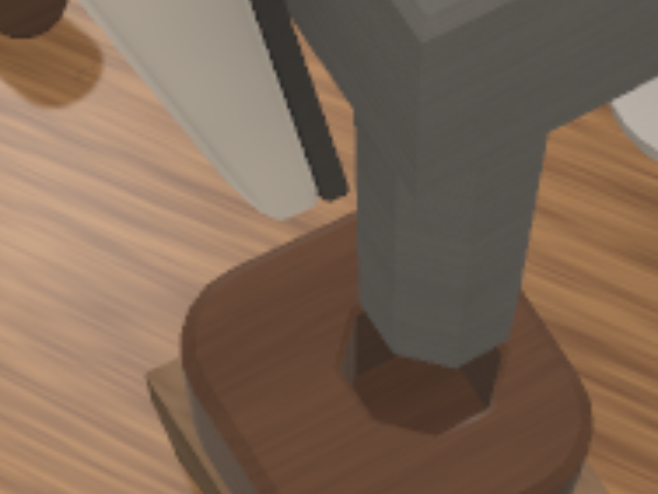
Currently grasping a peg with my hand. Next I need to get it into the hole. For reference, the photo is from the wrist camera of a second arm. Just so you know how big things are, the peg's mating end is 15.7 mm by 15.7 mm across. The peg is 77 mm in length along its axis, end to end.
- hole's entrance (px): x=422, y=359
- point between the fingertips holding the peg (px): x=452, y=115
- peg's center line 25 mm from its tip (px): x=449, y=184
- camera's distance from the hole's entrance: 21.4 cm
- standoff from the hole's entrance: 18.2 mm
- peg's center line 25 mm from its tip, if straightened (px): x=456, y=177
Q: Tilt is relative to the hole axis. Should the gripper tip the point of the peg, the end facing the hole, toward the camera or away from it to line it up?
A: Toward the camera
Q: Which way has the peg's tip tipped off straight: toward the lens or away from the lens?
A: Away from the lens, by 1.8°.
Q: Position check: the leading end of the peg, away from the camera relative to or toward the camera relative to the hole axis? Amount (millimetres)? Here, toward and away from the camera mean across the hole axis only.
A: toward, 0.1 mm
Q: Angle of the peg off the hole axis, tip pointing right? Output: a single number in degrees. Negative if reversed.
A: 1.2
